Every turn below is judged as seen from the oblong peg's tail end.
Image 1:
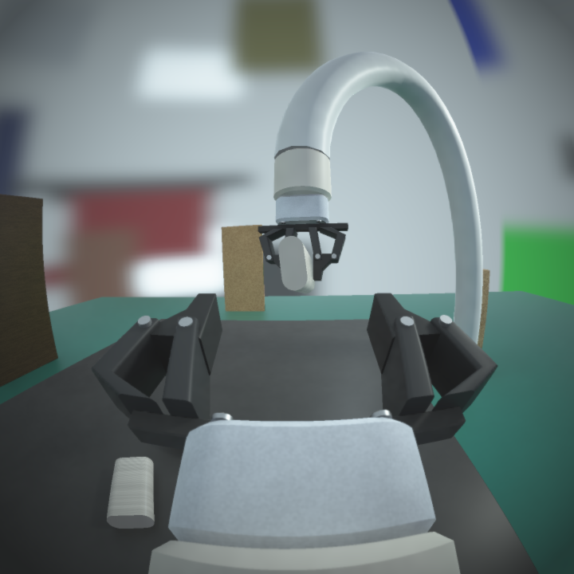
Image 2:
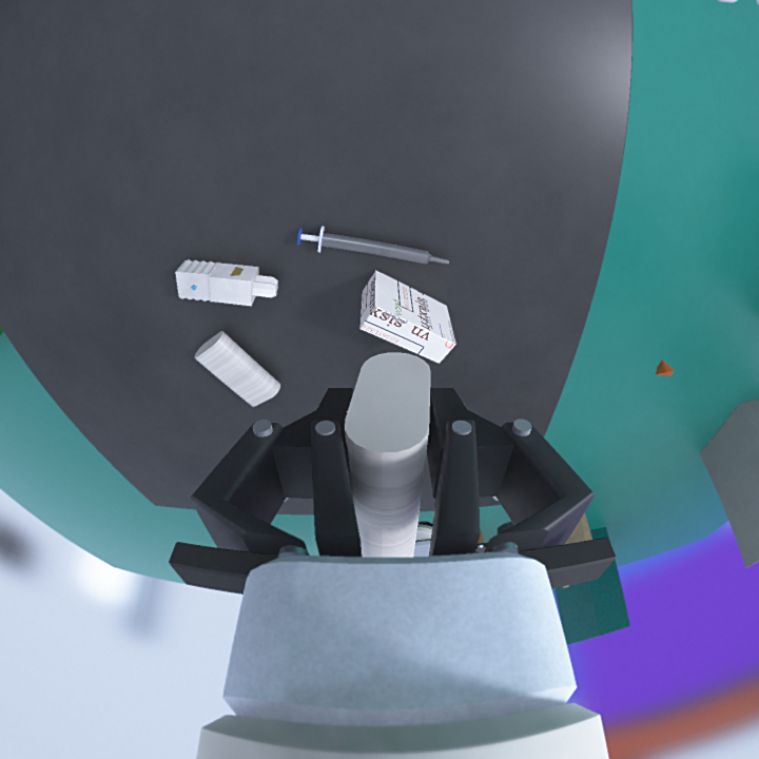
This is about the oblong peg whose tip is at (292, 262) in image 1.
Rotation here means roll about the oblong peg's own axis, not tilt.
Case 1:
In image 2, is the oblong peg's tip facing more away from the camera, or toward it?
away
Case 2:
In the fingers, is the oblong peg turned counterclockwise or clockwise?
clockwise
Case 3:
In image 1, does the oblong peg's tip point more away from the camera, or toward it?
toward
